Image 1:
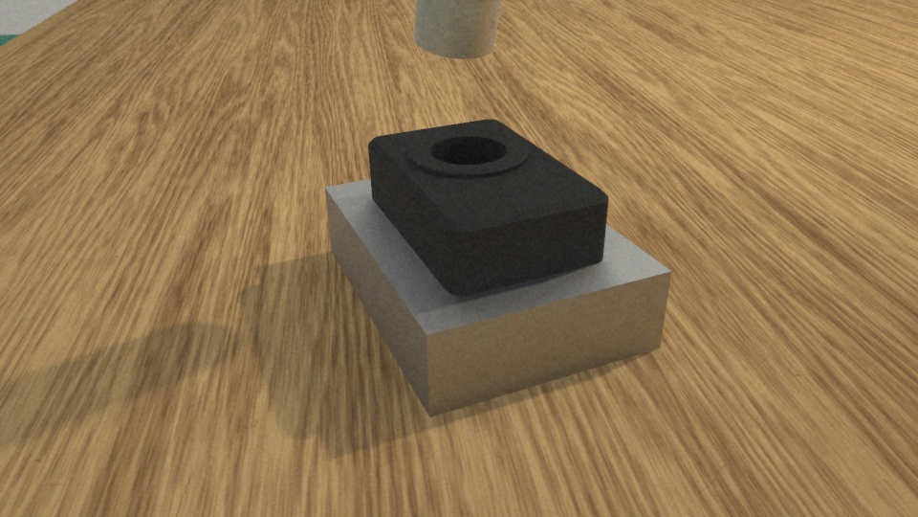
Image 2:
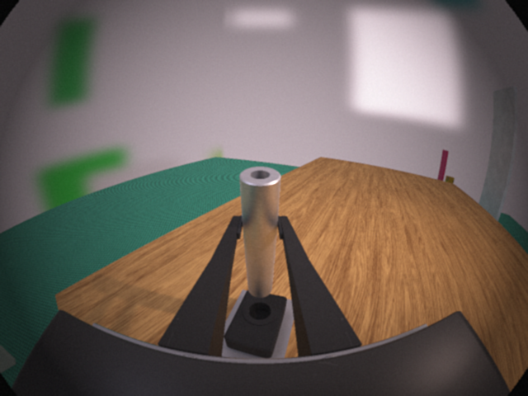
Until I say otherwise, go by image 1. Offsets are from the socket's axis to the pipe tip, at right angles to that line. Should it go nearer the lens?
Yes
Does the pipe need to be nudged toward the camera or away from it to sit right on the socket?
Toward it
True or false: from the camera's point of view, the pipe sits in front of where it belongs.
False
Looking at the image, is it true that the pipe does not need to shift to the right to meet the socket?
No
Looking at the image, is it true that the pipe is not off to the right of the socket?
Yes
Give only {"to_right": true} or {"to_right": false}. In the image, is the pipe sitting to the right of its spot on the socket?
{"to_right": false}
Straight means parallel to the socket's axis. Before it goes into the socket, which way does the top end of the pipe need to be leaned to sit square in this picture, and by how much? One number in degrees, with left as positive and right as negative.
7°
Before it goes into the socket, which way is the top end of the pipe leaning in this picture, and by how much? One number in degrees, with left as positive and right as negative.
-7°
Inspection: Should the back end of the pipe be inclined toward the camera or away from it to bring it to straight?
The back end should be inclined 9° away from the camera.
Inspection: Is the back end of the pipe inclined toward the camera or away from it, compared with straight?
The back end is inclined 9° toward the camera.
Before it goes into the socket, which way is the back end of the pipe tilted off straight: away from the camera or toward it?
The back end is tilted 9° toward the camera.
